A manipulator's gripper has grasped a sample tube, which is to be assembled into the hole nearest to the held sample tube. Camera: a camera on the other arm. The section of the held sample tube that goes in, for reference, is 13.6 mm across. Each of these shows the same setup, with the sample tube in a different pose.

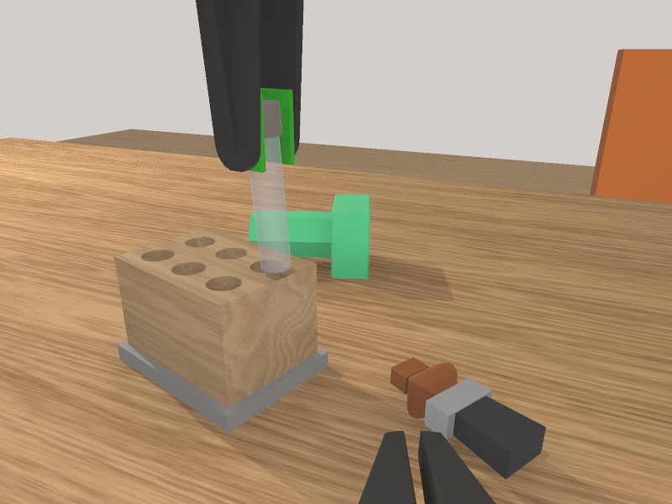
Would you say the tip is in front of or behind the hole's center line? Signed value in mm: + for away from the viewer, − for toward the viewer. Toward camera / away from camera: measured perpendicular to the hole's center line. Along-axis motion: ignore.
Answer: -7

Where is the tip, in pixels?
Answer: (276, 268)

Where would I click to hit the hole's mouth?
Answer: (266, 266)

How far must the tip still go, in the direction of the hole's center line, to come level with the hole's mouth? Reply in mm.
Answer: 2 mm

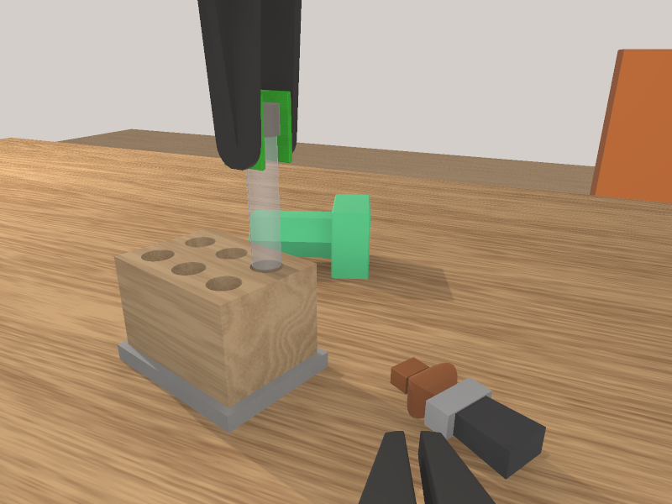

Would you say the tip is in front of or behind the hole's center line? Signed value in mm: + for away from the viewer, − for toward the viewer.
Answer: 0

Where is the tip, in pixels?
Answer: (266, 265)

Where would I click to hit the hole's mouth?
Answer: (266, 266)

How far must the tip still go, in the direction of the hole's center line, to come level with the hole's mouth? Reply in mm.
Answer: 0 mm
